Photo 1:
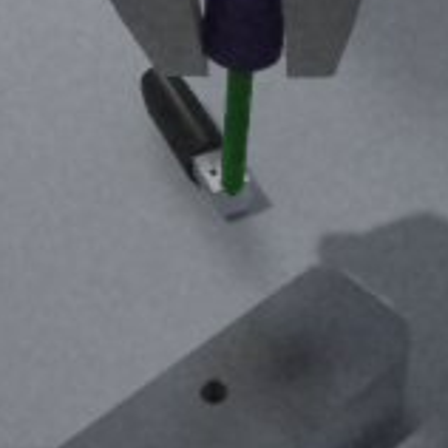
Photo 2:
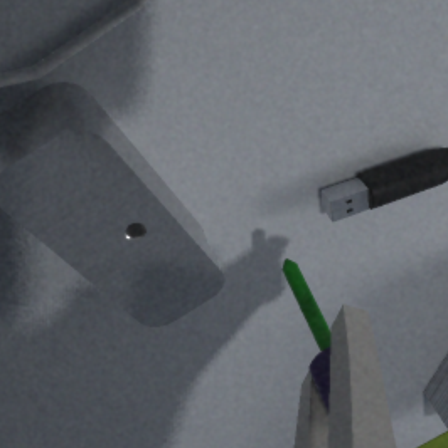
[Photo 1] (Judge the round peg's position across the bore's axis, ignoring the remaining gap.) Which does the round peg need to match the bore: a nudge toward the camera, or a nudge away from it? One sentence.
It needs a nudge toward the camera.

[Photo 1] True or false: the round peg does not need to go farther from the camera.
True

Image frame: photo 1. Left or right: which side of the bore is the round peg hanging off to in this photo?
right

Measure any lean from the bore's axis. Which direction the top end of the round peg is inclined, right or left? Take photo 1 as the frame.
It is inclined to the right.

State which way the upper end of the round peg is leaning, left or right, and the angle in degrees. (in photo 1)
Right, 6.8 degrees
